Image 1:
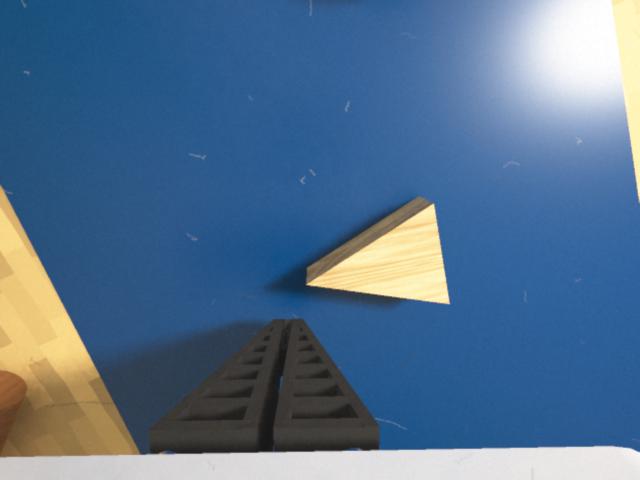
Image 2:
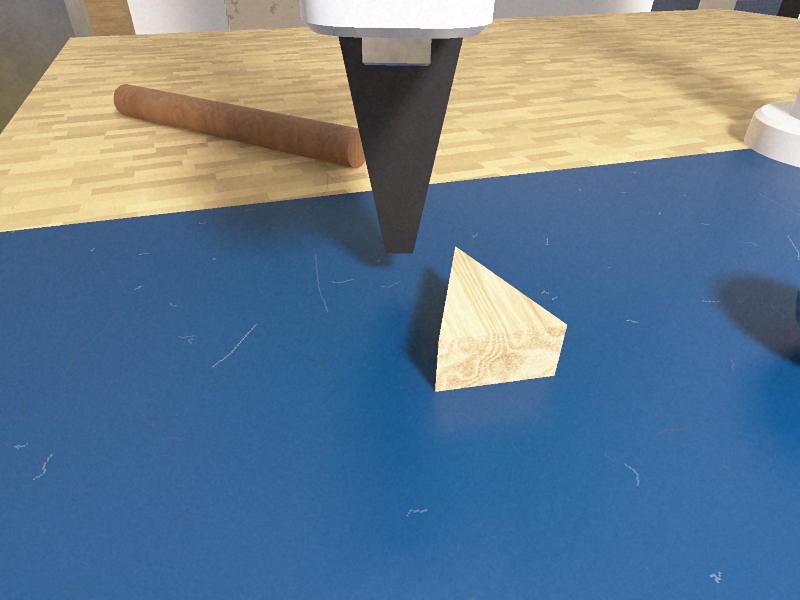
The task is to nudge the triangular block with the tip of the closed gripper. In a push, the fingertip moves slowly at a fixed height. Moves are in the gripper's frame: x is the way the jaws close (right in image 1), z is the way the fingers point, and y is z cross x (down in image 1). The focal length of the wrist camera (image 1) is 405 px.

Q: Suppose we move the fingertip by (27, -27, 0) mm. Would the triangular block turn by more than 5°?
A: Yes.

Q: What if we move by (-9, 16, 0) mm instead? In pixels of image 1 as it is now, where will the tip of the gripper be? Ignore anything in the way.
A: (267, 369)
